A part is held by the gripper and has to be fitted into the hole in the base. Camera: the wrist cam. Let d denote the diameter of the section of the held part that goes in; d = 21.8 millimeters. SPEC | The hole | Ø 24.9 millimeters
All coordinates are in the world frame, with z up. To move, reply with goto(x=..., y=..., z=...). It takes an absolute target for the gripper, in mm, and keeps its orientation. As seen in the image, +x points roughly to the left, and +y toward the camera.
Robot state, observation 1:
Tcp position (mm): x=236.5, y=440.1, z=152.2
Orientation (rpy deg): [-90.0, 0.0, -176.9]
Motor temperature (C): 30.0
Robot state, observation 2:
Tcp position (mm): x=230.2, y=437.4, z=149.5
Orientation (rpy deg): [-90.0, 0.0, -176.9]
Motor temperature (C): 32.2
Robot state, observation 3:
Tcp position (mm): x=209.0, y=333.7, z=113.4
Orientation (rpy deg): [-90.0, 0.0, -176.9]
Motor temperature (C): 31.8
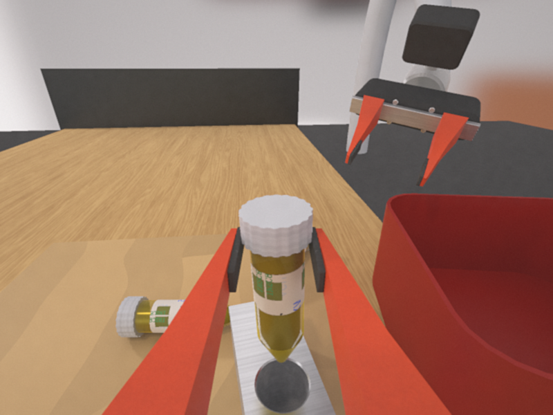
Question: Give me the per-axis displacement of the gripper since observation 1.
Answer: x=-27.5, y=-106.4, z=-38.8
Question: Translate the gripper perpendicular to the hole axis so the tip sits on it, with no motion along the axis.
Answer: goto(x=208.1, y=344.4, z=113.4)
